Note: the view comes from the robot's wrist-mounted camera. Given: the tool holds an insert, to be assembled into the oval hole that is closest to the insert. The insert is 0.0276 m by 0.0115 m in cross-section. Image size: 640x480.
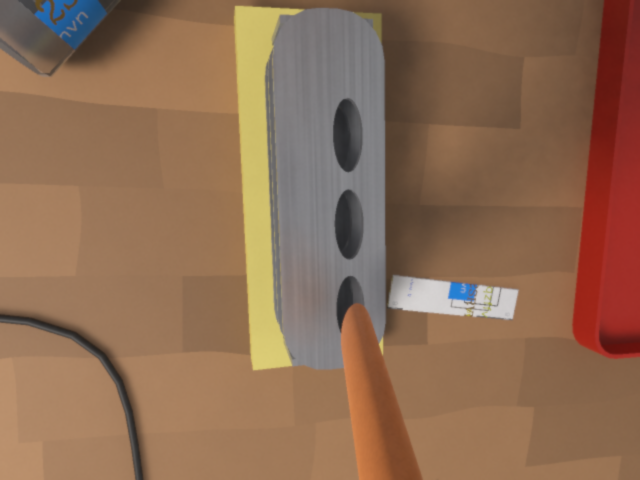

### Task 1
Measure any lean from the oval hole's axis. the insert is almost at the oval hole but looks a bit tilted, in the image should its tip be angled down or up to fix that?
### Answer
its tip should be angled down.

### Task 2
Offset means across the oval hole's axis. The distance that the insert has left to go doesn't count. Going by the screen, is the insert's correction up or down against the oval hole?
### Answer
The correction is up on the screen.

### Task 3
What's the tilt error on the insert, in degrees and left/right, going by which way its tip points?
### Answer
12° right

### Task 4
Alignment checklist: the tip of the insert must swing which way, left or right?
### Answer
left

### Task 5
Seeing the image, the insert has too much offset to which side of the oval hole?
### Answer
The left

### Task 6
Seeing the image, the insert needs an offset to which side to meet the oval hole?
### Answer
The right

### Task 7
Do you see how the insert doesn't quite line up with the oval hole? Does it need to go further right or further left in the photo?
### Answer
It needs to go further right.
